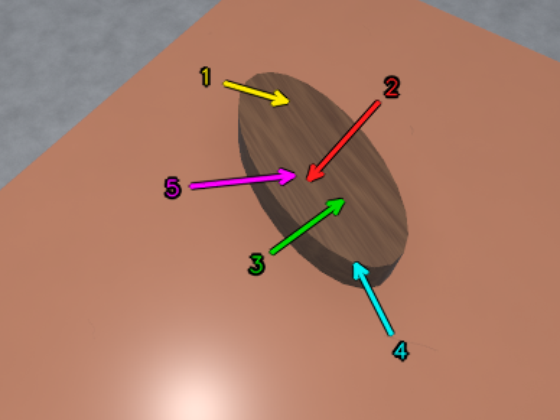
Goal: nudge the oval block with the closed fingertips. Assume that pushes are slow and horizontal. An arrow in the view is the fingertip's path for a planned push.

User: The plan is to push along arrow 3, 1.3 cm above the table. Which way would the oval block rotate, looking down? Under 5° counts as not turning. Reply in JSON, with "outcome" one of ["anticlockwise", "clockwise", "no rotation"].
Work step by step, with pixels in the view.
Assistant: The push goes from (272, 252) to (341, 201).
In the view, it goes mostly right.
The center of mass is at (313, 172).
The push's line passes below the center of mass.
Pushing right, below the center of mass, turns it counterclockwise.
Answer: {"outcome": "anticlockwise"}
